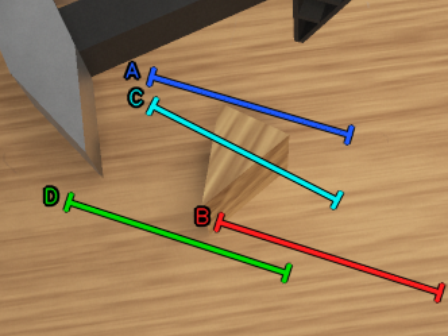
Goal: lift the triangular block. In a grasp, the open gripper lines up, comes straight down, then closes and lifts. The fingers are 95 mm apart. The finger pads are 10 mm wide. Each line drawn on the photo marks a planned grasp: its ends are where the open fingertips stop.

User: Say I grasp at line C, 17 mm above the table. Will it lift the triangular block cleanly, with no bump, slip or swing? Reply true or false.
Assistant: true
